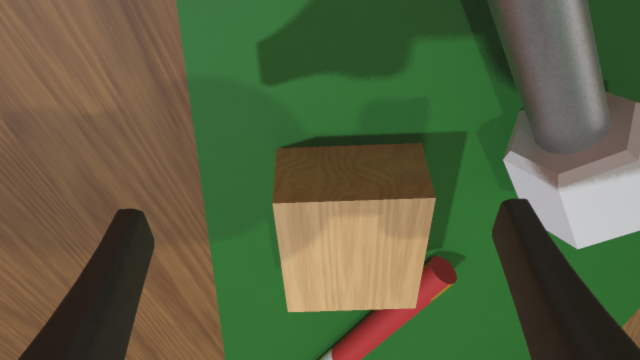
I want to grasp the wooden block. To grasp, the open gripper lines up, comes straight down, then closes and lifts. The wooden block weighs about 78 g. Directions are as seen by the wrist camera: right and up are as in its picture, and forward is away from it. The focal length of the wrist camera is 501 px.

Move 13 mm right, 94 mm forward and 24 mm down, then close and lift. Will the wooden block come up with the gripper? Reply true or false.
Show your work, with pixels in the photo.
Open fingertips: (245, 259) and (452, 254)
Their height above the table: 12 mm
Way in: clear.
The fingers overlap it by 19 mm from their tips.
Width at the pads: 58 mm
Once gripped, the pads press on it head-on.
Weight: about 78 g
Center of mass: (350, 233), 21 mm horizontally from the middle of where it's gripped
The pads can hold that.
Answer: true
